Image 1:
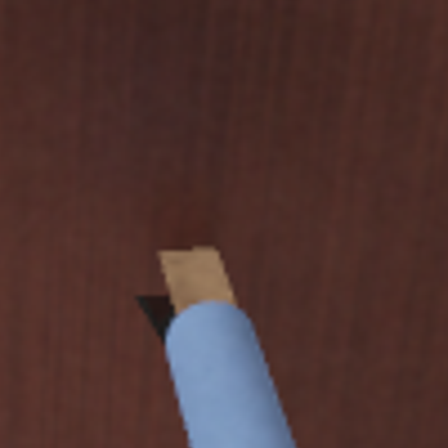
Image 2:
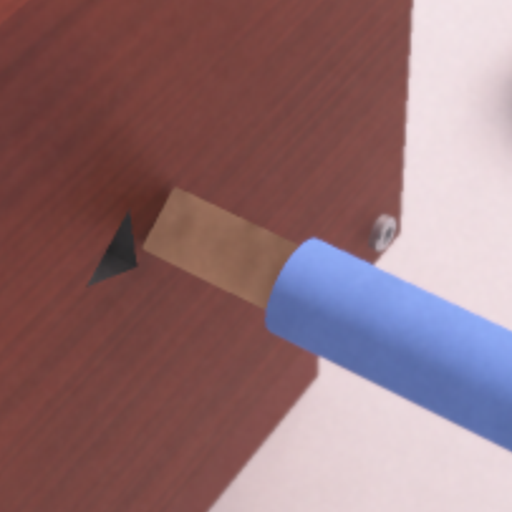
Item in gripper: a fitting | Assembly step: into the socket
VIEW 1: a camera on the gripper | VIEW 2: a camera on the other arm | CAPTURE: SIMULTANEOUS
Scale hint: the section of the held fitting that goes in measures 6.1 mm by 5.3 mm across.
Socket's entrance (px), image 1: (167, 312)
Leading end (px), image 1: (186, 263)
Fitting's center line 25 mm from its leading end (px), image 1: (234, 422)
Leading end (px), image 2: (164, 222)
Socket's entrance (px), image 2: (117, 254)
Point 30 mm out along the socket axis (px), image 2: (426, 412)
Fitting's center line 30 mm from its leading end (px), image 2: (469, 370)
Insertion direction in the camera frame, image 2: [-0.84, -0.41, 0.35]
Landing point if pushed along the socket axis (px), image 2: (162, 221)
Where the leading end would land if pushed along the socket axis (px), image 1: (186, 262)
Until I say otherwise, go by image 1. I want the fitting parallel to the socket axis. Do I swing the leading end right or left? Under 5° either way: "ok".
ok
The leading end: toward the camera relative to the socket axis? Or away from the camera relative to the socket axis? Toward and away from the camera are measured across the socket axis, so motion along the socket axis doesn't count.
Toward
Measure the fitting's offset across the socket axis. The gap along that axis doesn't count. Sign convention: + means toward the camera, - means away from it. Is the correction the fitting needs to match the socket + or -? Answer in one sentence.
The correction is -.
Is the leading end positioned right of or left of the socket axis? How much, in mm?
Right, 3.2 mm
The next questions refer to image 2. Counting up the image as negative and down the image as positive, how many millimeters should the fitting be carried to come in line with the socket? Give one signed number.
+4.2 mm
